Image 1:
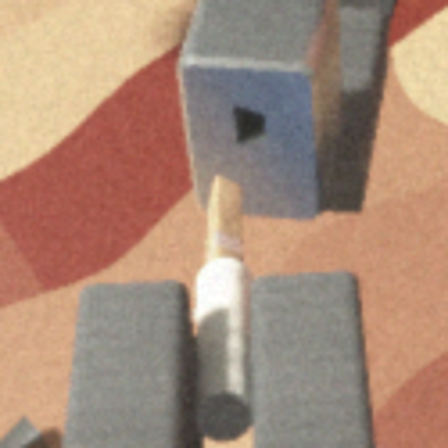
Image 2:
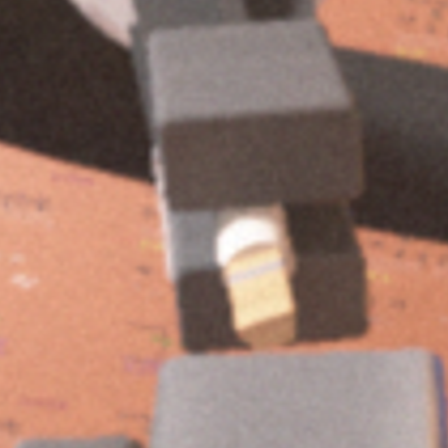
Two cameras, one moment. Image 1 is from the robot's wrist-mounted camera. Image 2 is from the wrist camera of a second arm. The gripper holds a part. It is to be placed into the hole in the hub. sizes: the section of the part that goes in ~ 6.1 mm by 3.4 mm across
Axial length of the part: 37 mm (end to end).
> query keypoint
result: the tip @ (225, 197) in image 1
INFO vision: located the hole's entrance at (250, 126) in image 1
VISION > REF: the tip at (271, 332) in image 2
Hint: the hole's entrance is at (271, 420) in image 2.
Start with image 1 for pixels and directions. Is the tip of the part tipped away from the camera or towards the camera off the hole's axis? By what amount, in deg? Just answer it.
9.9° away
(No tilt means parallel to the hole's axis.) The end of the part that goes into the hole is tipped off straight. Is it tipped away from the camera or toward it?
away
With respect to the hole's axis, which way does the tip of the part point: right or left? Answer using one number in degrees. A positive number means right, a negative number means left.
-8.7
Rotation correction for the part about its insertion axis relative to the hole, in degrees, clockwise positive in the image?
-14.9
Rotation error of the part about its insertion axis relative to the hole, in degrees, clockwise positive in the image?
+14.9
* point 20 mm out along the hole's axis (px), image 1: (220, 241)
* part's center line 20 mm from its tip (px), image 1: (225, 306)
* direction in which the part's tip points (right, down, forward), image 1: [-0.06, -0.68, 0.73]
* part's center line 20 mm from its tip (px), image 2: (256, 255)
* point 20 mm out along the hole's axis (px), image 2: (277, 298)
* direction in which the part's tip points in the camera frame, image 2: [0.15, 0.52, -0.84]
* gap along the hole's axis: 13 mm
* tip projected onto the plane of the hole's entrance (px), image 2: (266, 414)
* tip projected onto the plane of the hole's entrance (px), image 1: (244, 124)
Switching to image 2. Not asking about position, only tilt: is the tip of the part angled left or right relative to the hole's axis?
right
